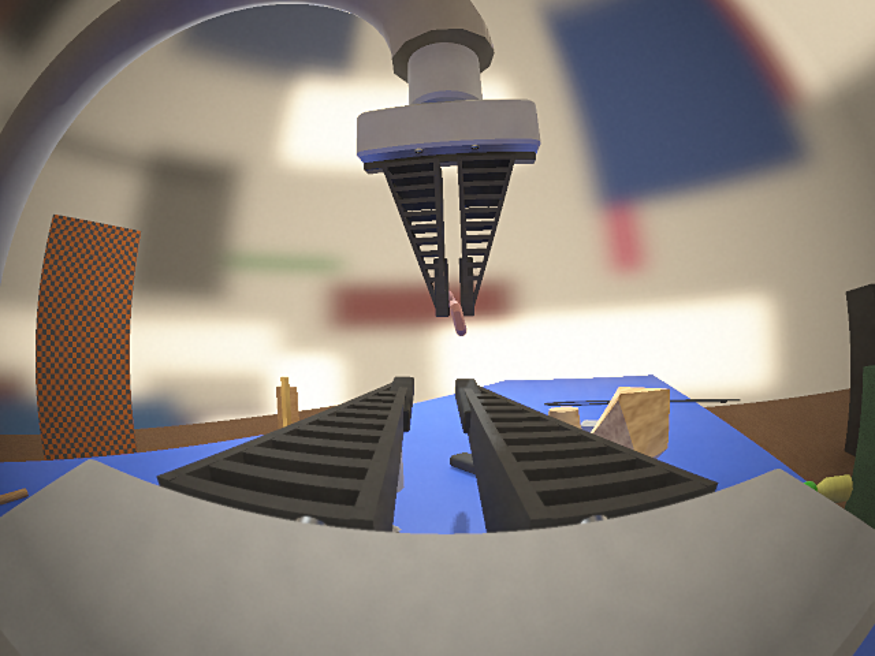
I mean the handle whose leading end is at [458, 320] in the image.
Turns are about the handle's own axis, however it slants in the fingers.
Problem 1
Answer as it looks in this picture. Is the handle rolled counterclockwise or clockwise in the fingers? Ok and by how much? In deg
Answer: 12° counterclockwise
